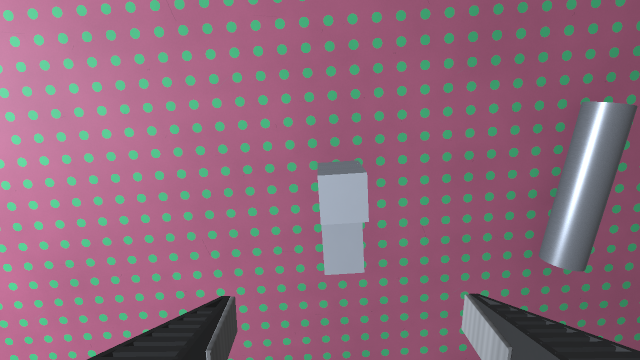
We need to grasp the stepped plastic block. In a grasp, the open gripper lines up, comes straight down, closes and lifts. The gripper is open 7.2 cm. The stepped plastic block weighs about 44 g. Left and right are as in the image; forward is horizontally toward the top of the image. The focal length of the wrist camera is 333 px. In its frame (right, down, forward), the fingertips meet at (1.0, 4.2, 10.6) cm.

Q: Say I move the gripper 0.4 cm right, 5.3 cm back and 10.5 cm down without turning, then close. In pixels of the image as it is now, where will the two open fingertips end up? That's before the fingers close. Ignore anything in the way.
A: (284, 288) and (393, 286)

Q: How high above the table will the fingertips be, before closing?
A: 2.4 cm

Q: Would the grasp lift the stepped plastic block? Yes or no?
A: No

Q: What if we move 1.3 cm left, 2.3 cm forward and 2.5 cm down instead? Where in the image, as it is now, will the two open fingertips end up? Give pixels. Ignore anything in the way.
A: (213, 220) and (405, 218)
